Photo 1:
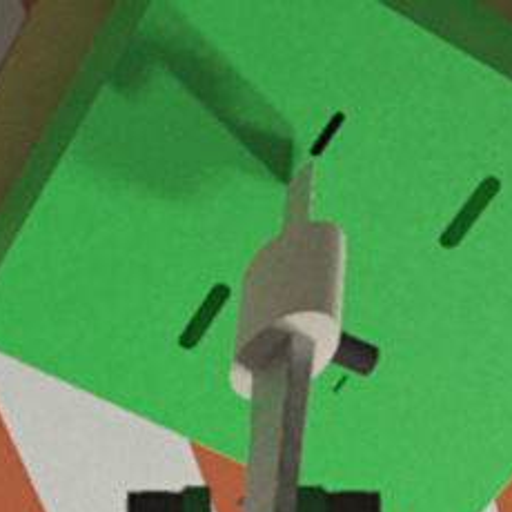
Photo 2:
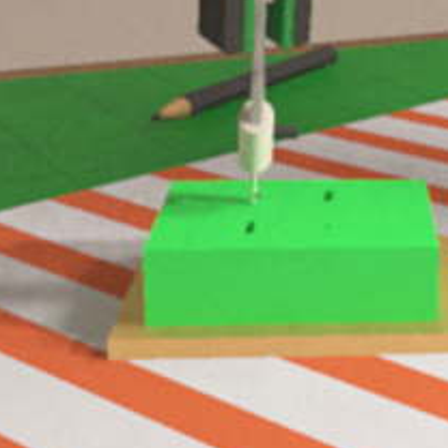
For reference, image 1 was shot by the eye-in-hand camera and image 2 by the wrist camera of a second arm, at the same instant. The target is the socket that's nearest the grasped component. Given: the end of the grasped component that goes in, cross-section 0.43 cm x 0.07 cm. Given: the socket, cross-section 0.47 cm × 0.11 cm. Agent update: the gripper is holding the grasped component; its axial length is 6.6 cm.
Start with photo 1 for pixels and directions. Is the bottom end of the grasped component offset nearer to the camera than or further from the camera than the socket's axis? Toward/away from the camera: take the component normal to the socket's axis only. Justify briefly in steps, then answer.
Photo 1: tip at [300, 175], socket at [327, 134]
Photo 2: tip at [253, 198], socket at [255, 196]
Let g be the gap along the axis, d the offset away from photo 1's camera, and s the offset to the right in photo 1
s ≈ -2.7 mm
In photo 1 it looks 3.0 mm out along the axis: 0.45 g + 0.89 d + 0.02 s = 3.0
In photo 2 it looks -0.4 mm out along the axis: 0.96 g - 0.24 d + 0.16 s = -0.4
Solving: g = 0.8 mm, d = 3.0 mm
Final answer: further

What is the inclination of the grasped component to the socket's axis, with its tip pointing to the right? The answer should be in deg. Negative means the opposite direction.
8

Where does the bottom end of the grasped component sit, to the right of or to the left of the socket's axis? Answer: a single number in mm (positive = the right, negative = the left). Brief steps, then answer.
Tip at [300, 175], socket at [327, 134]
Gap along the axis ≈ 0.8 mm
Pushed straight in, it lands at [299, 170]
Its miss has a component of 31.3 px to the left
Scale that way ≈ 11.61 px/mm
Offset = 31.3 / 11.61 = 2.7 mm
Final answer: -2.7

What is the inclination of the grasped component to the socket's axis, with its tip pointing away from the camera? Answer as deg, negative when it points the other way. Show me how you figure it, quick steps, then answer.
If it were straight, the grasped component would be seen about 28° from end-on
It's seen about 45° from end-on
Its tail end leans 45 - 28 = 17° further from the camera, so its tip points nearer to the camera
Final answer: -17

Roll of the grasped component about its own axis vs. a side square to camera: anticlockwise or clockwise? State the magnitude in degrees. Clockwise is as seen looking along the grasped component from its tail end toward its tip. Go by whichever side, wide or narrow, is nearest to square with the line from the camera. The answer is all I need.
clockwise, 28°

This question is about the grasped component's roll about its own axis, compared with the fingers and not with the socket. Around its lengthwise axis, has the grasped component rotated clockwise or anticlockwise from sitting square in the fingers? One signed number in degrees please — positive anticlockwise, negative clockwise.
-30
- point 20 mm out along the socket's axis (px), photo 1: [343, 254]
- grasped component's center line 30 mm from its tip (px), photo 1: [274, 457]
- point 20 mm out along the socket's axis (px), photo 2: [254, 103]
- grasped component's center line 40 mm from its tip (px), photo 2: [259, 28]
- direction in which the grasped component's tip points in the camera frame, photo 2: [-0.12, 0.84, 0.52]
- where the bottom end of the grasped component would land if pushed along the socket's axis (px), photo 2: [253, 201]
